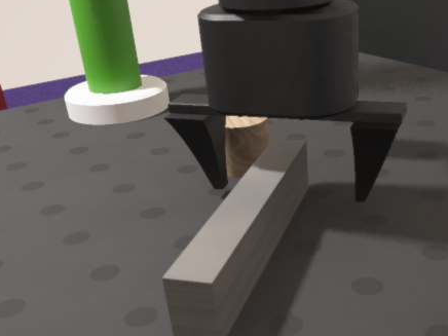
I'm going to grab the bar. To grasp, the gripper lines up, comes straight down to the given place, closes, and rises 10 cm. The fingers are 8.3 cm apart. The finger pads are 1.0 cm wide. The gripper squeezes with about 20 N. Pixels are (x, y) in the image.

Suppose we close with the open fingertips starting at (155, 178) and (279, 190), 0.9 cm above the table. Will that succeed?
No.
